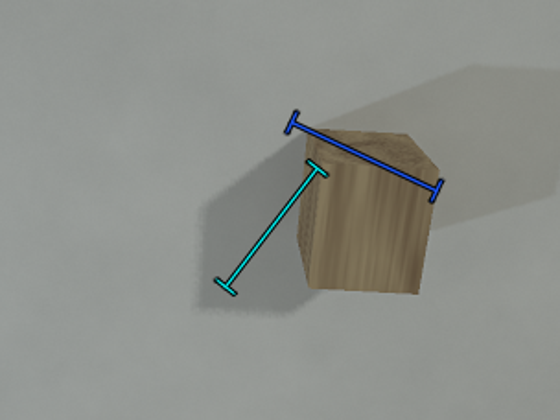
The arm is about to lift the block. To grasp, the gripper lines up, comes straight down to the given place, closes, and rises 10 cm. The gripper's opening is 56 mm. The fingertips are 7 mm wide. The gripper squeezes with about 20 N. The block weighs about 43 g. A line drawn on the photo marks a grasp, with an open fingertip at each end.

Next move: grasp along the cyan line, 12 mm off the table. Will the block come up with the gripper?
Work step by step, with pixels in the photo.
Open fingertips: (225, 286) and (317, 168)
Way in: a finger hits the block at (352, 189).
Answer: No.
